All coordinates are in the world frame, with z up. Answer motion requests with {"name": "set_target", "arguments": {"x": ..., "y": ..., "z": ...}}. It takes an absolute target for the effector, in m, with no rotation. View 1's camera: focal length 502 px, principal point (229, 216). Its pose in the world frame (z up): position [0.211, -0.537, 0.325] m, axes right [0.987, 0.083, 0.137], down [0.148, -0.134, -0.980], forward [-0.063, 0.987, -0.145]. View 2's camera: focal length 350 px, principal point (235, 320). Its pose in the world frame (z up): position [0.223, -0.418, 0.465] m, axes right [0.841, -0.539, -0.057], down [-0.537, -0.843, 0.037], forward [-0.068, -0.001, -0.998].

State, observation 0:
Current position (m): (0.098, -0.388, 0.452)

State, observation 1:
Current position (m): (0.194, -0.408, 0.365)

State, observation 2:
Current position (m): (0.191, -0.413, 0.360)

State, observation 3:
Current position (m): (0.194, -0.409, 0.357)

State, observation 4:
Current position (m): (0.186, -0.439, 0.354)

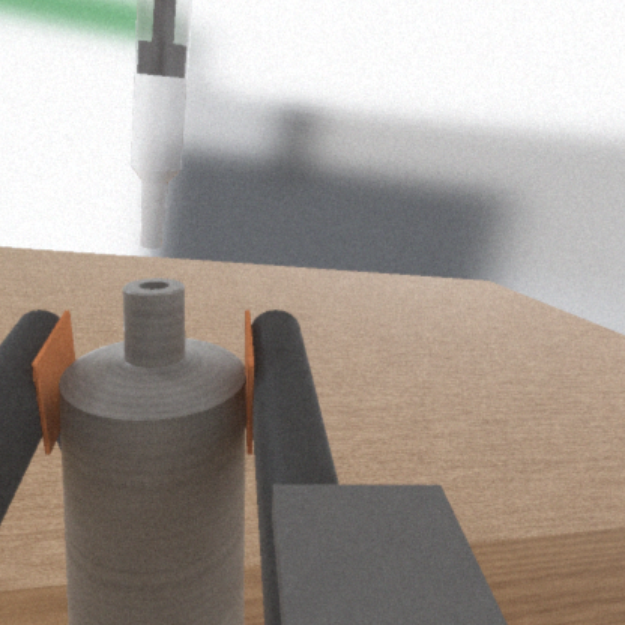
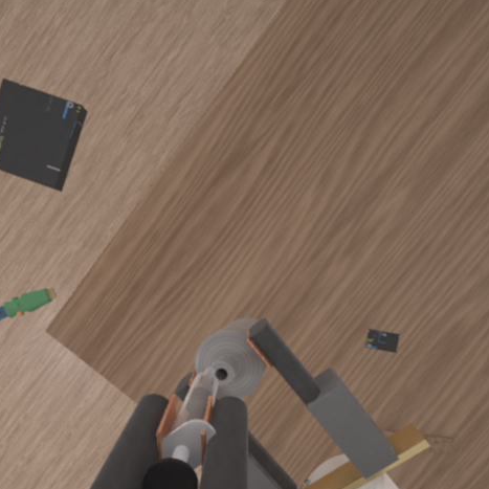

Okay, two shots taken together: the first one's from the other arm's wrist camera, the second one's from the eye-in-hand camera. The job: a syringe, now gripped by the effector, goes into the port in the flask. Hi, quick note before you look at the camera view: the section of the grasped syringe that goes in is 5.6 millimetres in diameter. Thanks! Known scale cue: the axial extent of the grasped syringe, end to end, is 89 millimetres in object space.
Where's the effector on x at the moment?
0.186 m
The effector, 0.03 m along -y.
{"name": "set_target", "arguments": {"x": 0.186, "y": -0.469, "z": 0.354}}
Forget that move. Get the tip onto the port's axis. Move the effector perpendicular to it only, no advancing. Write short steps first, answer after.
Now at (0.186, -0.439, 0.354)
Move by (0.002, -0.005, 0.000)
x: 0.186 + 0.002 = 0.188
y: -0.439 - 0.005 = -0.444
z: 0.354 + 0.000 = 0.354
Answer: {"name": "set_target", "arguments": {"x": 0.188, "y": -0.444, "z": 0.354}}
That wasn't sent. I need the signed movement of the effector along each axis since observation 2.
(-0.005, -0.026, -0.006)
